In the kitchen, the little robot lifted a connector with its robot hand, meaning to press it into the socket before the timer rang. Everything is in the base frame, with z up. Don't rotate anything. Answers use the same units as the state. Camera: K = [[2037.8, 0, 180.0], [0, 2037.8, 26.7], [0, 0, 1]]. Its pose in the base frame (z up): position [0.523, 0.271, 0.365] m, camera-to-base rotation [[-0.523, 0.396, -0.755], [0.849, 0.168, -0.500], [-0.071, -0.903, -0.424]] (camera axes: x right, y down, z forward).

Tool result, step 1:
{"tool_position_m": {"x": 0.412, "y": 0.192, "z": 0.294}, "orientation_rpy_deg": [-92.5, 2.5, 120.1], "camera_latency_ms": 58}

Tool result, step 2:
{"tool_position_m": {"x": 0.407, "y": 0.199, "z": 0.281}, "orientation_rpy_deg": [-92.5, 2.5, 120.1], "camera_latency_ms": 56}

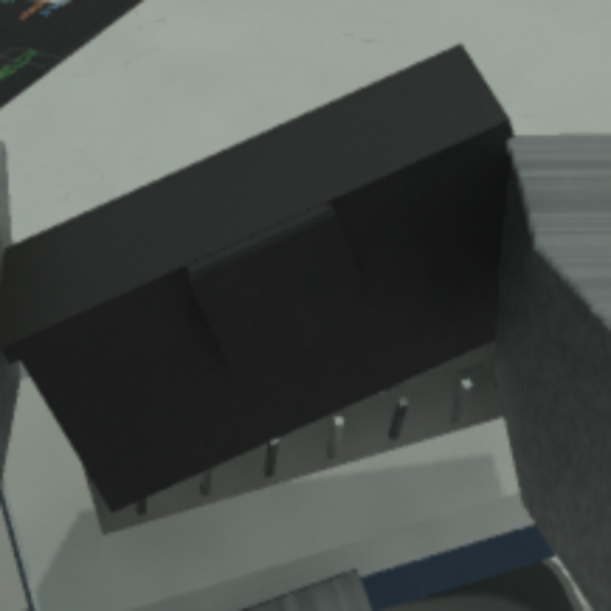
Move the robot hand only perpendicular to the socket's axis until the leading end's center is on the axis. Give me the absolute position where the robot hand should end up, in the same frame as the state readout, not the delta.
{"x": 0.407, "y": 0.199, "z": 0.281}
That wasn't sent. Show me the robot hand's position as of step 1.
{"x": 0.412, "y": 0.192, "z": 0.294}
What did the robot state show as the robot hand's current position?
{"x": 0.407, "y": 0.199, "z": 0.281}
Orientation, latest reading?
[-92.5, 2.5, 120.1]
